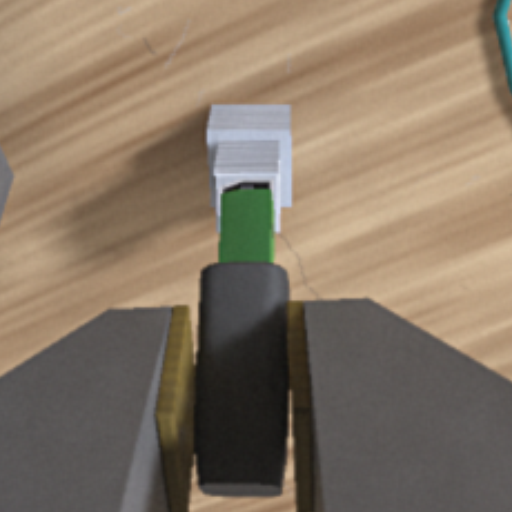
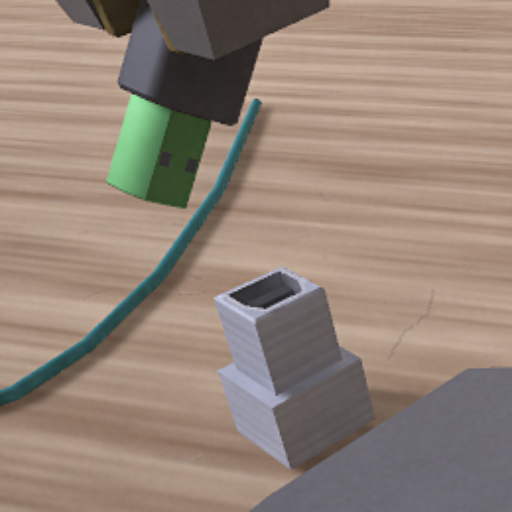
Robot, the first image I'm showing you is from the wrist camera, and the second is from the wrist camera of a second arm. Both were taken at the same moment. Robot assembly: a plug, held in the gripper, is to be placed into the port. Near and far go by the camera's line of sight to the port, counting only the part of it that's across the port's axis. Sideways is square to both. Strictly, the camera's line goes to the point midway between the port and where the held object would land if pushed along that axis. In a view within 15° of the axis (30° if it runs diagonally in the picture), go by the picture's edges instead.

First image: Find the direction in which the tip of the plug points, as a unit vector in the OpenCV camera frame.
[0.01, -0.92, 0.38]
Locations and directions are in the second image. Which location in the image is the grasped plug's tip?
(150, 197)
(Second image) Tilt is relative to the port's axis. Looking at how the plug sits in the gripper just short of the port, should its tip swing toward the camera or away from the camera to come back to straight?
Its tip should swing 14° away from the camera.
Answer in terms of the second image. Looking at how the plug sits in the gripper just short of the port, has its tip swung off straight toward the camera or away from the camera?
Its tip has swung 14° toward the camera.
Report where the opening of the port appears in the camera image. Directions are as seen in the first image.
(247, 204)
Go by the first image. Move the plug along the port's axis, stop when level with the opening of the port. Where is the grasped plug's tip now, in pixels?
(252, 144)
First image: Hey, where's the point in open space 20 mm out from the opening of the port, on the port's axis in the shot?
(241, 269)
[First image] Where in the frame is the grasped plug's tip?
(248, 201)
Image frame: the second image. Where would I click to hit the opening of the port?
(268, 291)
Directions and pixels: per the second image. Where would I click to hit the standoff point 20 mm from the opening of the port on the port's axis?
(232, 163)
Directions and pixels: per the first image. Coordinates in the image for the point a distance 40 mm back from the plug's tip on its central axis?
(240, 478)
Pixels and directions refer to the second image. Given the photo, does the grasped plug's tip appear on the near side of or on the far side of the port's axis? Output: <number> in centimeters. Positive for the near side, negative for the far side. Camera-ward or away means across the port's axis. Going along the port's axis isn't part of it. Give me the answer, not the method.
0.32
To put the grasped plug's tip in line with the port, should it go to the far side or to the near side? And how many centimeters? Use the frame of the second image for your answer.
Far side, 0.32 cm
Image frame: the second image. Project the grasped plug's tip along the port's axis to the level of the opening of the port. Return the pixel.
(192, 322)
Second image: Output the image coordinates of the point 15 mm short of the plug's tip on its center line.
(183, 84)
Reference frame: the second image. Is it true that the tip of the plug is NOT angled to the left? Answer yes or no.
no
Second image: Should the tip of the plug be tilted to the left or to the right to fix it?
The tip should be tilted to the right.
